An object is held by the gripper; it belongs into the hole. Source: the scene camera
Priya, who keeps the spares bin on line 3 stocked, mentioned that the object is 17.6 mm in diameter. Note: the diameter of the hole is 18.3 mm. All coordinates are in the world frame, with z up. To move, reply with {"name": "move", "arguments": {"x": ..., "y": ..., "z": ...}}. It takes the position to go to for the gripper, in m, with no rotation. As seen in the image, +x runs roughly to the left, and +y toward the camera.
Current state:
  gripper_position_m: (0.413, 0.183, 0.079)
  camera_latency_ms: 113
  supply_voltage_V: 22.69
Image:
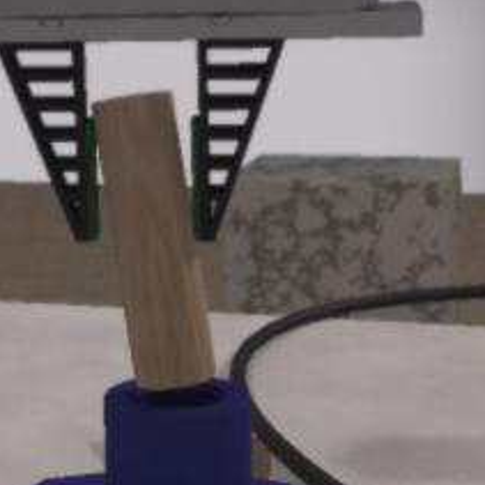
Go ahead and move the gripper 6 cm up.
{"name": "move", "arguments": {"x": 0.413, "y": 0.183, "z": 0.139}}
